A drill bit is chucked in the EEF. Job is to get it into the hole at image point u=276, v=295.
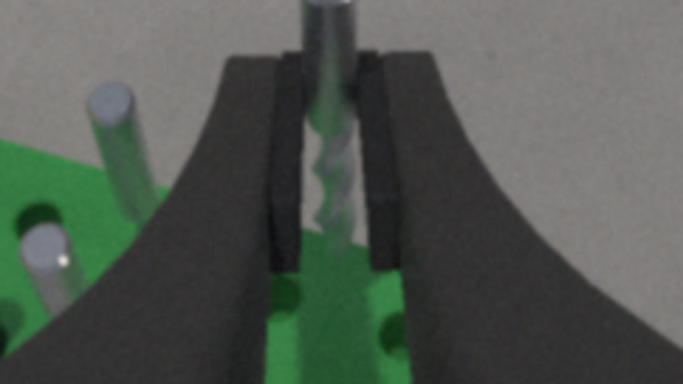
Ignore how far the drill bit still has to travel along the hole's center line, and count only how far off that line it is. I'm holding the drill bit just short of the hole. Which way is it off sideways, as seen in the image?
Right.
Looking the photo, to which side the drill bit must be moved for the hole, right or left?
Left
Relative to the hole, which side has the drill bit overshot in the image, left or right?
Right
